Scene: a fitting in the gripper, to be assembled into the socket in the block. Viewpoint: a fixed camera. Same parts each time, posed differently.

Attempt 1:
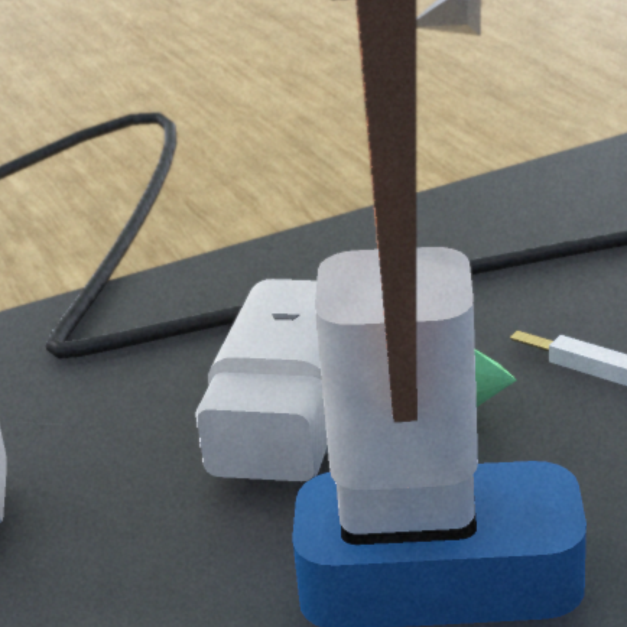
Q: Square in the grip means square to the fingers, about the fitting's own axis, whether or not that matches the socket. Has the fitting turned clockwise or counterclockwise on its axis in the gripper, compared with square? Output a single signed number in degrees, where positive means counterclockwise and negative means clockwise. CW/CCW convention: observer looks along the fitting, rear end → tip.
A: -3
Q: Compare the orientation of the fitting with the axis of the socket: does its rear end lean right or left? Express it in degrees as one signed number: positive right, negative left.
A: 0
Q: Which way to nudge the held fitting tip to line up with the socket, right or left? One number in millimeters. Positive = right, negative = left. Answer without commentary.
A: 0
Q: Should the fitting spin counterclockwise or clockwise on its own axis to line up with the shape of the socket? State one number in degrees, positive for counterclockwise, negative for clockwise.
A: 0

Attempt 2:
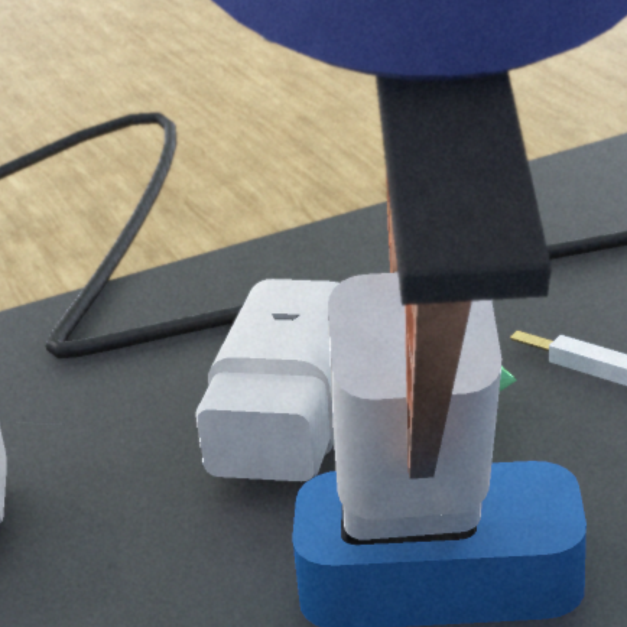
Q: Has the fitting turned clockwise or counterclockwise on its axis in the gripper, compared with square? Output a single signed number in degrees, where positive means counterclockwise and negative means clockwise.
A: 0
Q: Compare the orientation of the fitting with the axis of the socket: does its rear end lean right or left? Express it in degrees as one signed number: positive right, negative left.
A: 3
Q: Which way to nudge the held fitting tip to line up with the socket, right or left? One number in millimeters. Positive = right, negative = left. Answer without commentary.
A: 0
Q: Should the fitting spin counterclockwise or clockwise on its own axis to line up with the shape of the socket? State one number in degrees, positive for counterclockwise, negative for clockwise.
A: -4

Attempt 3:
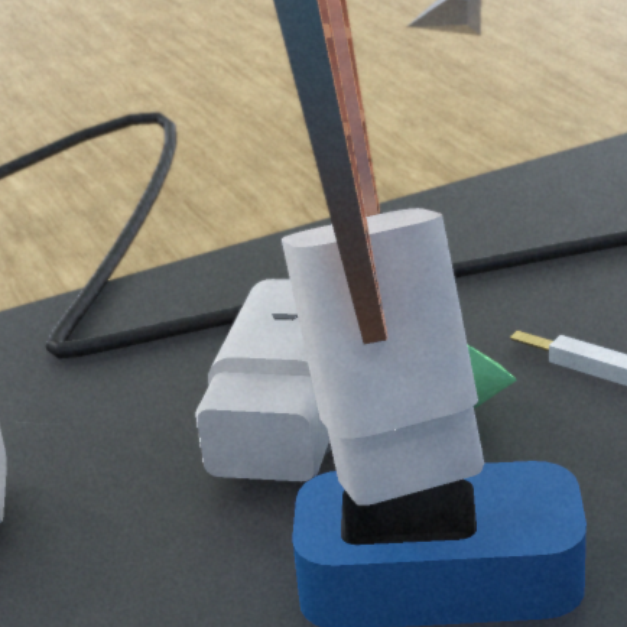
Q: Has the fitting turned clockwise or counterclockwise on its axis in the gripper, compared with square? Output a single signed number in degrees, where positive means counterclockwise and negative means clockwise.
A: 16
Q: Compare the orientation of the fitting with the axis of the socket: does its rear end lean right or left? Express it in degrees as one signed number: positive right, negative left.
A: -8
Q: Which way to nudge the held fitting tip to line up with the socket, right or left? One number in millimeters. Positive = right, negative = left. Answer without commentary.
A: -1
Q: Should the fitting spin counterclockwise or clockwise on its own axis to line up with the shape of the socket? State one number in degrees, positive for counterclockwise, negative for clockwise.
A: -16

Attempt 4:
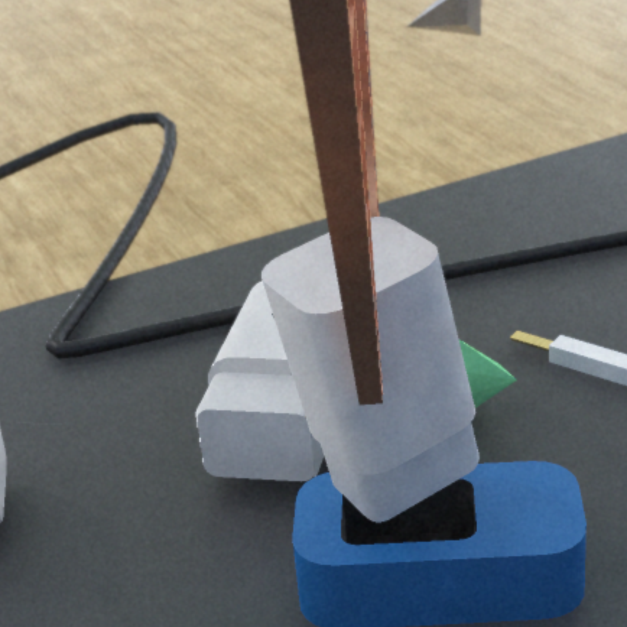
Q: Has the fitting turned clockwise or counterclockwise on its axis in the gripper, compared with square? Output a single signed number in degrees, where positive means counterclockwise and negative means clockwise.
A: 30
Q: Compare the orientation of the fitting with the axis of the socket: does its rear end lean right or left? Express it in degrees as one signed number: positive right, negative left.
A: -10
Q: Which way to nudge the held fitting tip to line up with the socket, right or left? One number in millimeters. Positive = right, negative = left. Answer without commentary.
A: 0
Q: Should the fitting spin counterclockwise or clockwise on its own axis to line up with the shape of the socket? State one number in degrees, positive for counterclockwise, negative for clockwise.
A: -30

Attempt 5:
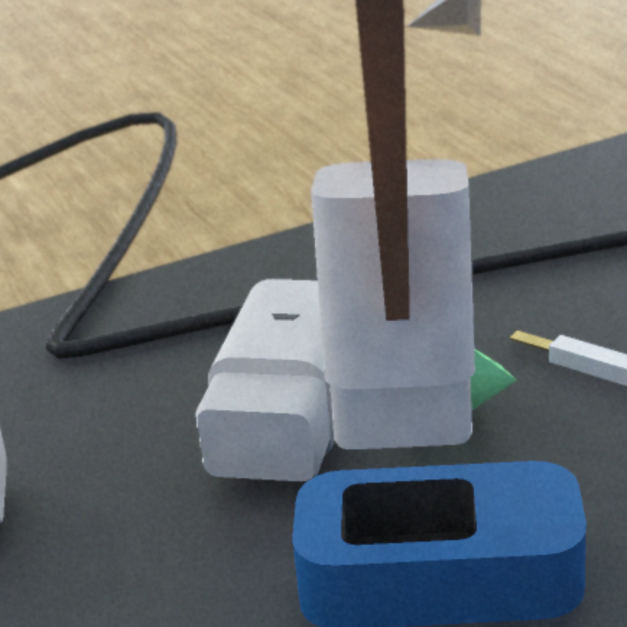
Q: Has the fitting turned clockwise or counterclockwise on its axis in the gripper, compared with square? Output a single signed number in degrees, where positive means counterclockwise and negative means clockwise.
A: -1
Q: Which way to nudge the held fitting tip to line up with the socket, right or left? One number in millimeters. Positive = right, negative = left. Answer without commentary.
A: 0
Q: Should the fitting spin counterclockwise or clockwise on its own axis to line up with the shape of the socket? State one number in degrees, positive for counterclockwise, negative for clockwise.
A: 0

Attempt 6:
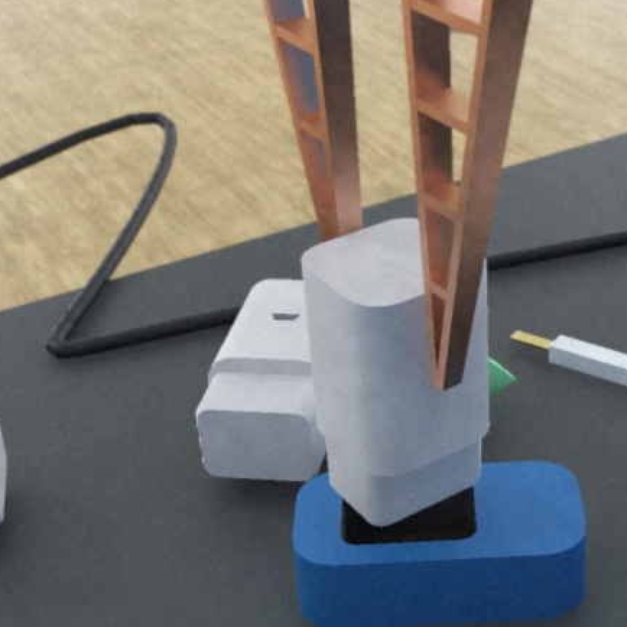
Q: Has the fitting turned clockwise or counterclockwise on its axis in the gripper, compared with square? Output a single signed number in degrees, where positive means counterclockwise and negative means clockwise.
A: 0
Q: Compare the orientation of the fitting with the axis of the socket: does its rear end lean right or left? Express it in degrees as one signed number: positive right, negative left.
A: 0
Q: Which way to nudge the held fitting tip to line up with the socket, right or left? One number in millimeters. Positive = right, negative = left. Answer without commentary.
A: 0
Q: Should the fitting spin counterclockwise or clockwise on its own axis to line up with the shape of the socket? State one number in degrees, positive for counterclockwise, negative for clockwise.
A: -33
